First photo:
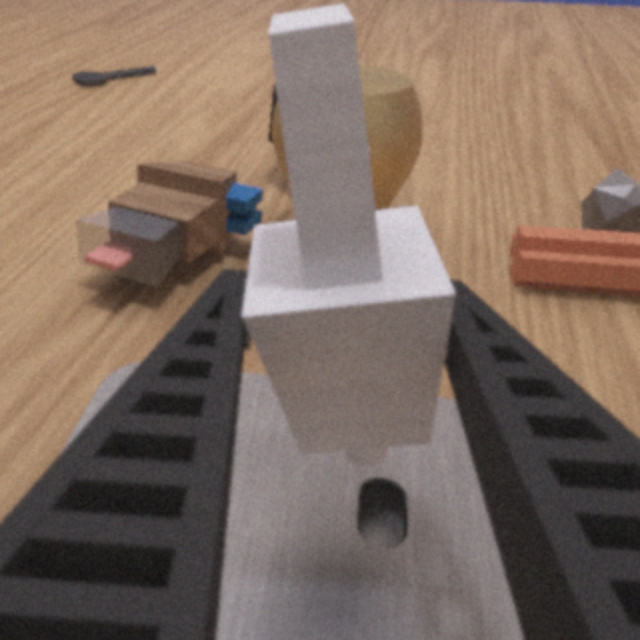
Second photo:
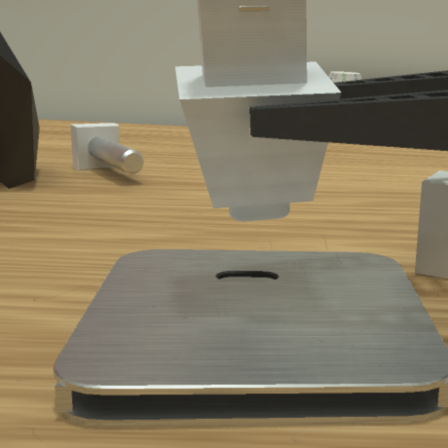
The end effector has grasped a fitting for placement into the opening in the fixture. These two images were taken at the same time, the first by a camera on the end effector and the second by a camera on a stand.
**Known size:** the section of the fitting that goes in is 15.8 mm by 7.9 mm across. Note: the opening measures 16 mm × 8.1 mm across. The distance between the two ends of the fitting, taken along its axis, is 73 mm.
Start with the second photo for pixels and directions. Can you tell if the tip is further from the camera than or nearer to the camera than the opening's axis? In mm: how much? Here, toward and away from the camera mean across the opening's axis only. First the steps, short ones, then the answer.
The second photo: tip at (259, 214), opening at (247, 276)
The first photo: tip at (363, 438), opening at (382, 510)
Let g be the gap along the axis, d the offset away from the second photo's camera, and s the offset to the right in the second photo
s ≈ 3.1 mm
In the second photo it looks 16.1 mm out along the axis: 0.95 g + 0.32 d = 16.1
In the first photo it looks -4.4 mm across the axis (right is positive): 1.0 d + 0.06 s = -4.4
Solving: g = 18.5 mm, d = -4.6 mm
=> nearer, 4.6 mm
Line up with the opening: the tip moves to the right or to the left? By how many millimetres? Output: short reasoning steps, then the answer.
Tip at (259, 214), opening at (247, 276)
Gap along the axis ≈ 18.6 mm
Pushed straight in, it lands at (258, 281)
Its miss has a component of 11.6 px to the right
Scale that way ≈ 3.74 px/mm
Offset = 11.6 / 3.74 = 3.1 mm
=> left, 3.1 mm
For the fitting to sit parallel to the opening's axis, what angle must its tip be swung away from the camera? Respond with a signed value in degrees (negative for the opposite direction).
-10
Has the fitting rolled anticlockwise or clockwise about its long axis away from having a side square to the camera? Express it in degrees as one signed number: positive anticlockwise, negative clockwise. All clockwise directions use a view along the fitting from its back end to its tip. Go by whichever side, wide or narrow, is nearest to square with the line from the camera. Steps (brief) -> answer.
Across its tip, its midline runs from (231, 216) to (288, 211)
Square to the camera, that would run from (231, 215) to (288, 213)
So it's rolled about 6° anticlockwise
=> 6
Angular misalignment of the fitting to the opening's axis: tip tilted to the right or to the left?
right
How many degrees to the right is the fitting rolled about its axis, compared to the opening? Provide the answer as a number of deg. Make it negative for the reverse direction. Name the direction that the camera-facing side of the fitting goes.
7
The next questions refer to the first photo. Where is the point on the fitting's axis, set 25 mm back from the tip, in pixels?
(347, 311)
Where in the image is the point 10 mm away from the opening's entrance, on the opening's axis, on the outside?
(386, 468)
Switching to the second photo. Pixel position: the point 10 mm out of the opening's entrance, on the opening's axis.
(247, 240)
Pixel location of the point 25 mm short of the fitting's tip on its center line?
(255, 120)
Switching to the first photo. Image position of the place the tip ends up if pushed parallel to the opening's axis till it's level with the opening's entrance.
(356, 519)
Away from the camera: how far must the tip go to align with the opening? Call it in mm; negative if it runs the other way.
3.3
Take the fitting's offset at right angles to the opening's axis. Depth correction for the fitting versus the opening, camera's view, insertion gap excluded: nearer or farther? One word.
farther
